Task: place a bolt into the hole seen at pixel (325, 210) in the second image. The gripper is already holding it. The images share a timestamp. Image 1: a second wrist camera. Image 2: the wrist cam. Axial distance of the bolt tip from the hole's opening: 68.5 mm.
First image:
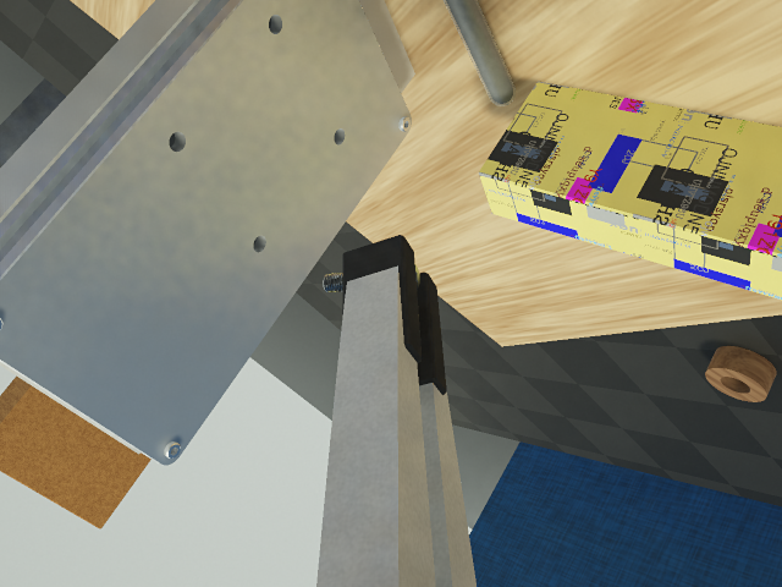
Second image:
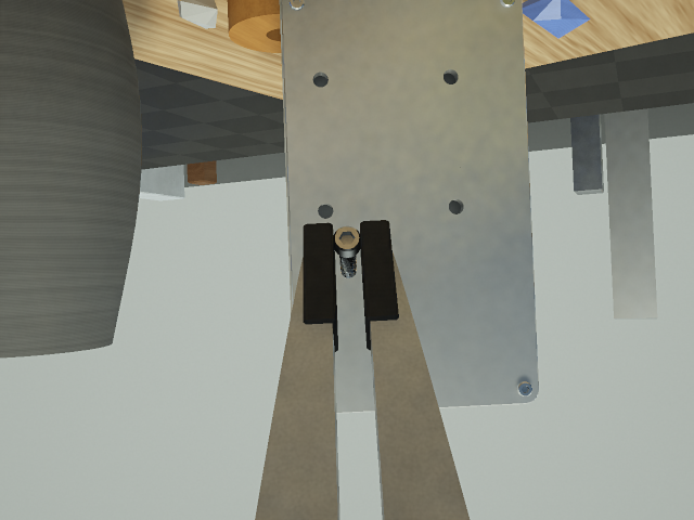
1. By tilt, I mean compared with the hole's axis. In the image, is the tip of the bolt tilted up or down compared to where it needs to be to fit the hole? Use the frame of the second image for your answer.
down
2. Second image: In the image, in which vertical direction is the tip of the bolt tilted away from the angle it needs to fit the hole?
Down
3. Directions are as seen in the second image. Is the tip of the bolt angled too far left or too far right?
Too far right
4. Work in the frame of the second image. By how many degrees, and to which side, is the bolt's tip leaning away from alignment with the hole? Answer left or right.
4 degrees, right
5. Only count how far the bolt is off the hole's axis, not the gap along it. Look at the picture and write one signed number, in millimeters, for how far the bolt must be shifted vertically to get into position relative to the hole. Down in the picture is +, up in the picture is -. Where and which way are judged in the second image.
-21.4 mm
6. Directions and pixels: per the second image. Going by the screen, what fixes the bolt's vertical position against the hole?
Bring it higher
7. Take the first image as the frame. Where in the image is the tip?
[327, 283]
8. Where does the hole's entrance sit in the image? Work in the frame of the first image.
[177, 141]
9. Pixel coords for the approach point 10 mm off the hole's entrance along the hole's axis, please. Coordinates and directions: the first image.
[201, 148]
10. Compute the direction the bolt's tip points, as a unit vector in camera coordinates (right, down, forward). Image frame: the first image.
[-0.89, 0.05, 0.45]
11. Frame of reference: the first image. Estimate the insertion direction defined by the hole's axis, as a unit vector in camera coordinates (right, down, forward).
[-0.78, -0.29, 0.55]
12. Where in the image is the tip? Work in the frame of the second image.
[348, 271]
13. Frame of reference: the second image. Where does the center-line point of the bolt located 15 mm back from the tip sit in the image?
[347, 247]
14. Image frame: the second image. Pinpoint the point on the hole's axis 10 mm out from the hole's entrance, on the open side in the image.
[326, 208]
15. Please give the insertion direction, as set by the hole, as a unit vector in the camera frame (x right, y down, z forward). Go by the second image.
[-0.06, 0.02, 1.00]
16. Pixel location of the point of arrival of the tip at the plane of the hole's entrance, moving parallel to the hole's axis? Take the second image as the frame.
[336, 272]
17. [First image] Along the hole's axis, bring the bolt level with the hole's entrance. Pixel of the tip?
[133, 209]
